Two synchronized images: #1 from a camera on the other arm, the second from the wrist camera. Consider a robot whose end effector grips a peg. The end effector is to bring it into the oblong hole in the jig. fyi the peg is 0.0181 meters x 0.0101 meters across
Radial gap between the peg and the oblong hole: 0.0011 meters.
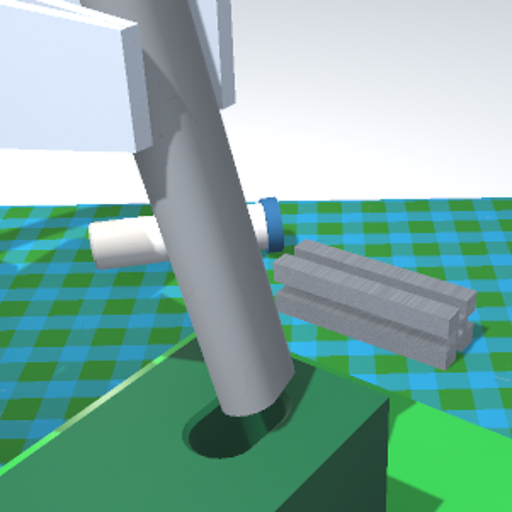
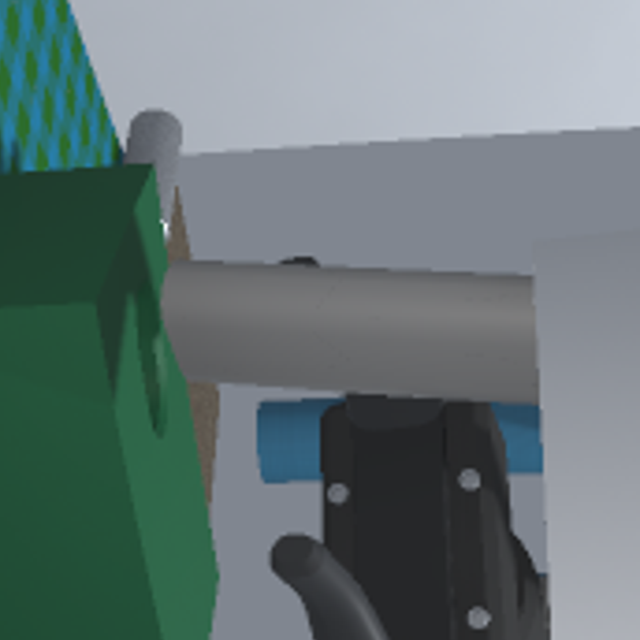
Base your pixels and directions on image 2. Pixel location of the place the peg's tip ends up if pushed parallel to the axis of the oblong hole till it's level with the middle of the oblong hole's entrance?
(150,322)
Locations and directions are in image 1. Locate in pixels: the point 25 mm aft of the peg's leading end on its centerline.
(217,256)
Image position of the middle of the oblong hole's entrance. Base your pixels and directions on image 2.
(153,358)
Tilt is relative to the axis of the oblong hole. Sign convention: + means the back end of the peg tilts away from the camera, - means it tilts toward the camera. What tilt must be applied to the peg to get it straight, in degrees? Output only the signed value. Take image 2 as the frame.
+14
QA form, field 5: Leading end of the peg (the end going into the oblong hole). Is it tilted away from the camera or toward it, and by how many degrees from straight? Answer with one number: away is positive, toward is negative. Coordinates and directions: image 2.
14°
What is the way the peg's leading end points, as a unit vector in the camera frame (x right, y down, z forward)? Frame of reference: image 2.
[-0.97, -0.04, 0.22]
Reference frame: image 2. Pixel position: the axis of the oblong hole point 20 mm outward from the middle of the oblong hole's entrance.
(304,350)
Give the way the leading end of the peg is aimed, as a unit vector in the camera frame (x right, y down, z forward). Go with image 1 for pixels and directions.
[0.22, 0.84, 0.49]
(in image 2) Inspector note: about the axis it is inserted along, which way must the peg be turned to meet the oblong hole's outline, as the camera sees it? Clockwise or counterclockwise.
clockwise
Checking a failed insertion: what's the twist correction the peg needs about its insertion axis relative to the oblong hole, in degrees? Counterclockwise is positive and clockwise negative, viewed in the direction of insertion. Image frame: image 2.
-16°
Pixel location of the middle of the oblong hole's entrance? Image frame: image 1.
(238,418)
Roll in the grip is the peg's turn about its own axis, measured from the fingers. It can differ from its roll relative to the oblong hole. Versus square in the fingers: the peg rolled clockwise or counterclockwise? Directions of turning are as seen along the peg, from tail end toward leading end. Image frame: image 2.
counterclockwise
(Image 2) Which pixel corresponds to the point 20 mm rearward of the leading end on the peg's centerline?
(330,329)
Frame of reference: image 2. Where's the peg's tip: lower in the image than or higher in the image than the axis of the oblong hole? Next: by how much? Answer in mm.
4.7 mm higher
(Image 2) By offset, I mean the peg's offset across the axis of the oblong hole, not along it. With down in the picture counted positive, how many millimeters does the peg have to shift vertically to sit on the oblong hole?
4.7 mm
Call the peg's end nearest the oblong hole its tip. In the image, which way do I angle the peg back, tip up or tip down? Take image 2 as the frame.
Tip down
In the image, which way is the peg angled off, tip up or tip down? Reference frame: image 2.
Tip up
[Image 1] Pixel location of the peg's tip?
(259,388)
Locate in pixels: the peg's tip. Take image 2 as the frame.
(184,320)
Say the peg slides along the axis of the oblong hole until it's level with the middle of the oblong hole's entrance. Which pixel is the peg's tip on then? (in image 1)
(261,408)
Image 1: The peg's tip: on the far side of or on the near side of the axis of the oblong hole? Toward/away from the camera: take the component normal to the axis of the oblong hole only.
far side
